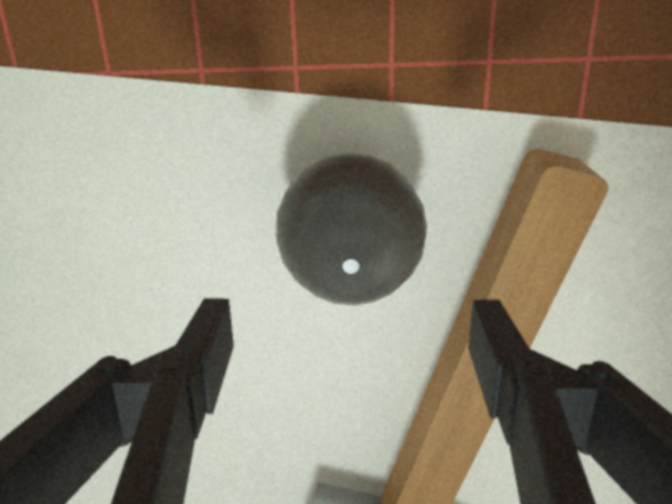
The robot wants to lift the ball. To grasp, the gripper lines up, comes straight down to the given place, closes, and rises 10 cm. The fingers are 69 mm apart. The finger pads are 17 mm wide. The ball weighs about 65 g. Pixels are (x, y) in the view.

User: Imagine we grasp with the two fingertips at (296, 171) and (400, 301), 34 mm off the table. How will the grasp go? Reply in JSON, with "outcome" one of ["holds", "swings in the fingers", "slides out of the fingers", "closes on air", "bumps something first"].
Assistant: {"outcome": "holds"}
